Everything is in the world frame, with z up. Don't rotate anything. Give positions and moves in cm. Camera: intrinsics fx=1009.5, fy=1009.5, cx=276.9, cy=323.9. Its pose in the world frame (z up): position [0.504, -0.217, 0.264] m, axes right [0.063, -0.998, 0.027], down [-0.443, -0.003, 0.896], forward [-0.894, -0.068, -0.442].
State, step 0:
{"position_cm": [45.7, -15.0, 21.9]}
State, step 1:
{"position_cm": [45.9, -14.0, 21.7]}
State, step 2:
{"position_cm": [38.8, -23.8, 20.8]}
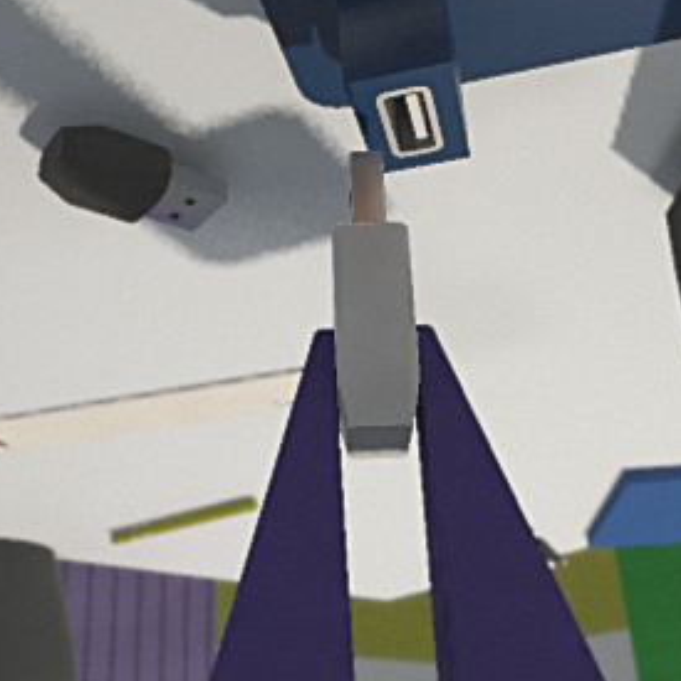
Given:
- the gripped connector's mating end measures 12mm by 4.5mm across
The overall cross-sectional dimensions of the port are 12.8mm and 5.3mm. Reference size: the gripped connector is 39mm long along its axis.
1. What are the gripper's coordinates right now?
[38.8, -23.8, 20.8]
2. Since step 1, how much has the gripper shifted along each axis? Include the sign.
[-7.1, -9.8, -0.9]
